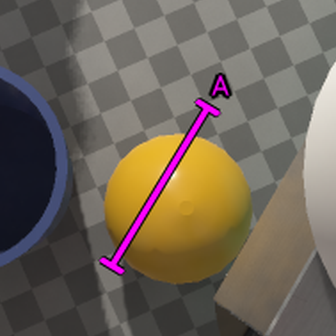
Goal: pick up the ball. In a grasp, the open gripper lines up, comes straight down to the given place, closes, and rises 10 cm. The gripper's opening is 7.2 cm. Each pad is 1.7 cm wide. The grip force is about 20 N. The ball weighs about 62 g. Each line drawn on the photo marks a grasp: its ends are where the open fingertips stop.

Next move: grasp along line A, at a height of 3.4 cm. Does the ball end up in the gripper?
Yes.
